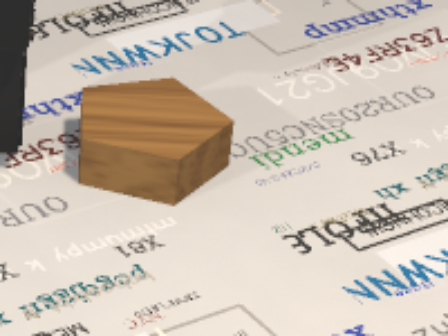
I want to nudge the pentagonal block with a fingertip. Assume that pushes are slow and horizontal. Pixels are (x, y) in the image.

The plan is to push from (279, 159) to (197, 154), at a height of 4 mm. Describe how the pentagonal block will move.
It slides along with almost no turn.
